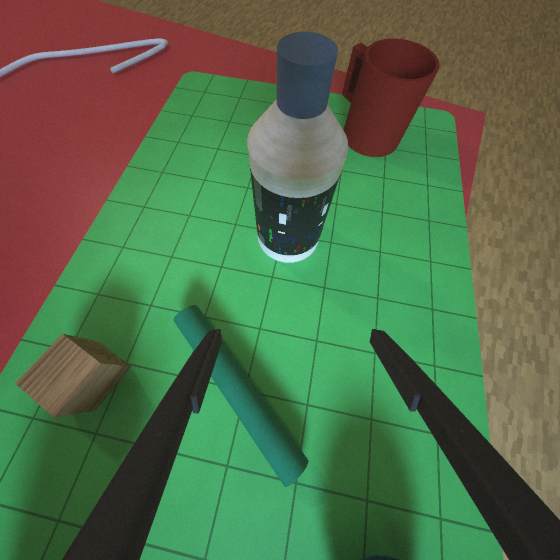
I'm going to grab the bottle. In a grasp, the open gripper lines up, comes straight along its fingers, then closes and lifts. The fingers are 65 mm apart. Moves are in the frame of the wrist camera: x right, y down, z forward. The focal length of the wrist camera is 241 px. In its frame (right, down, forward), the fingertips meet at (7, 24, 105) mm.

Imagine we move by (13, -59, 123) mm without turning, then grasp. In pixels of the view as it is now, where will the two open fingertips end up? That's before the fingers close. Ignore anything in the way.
(266, 243) and (335, 243)

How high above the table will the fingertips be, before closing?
19 mm

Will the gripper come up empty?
Yes

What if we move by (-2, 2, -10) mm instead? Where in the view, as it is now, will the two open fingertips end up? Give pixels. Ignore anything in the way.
(209, 345) and (373, 345)

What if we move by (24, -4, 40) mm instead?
(277, 314) and (384, 314)

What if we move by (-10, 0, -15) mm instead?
(184, 344) and (358, 344)

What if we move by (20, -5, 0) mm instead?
(267, 324) and (414, 324)

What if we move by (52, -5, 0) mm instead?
(341, 323) and (488, 323)

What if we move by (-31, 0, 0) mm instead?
(150, 335) and (299, 335)

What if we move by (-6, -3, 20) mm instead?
(218, 320) and (343, 320)
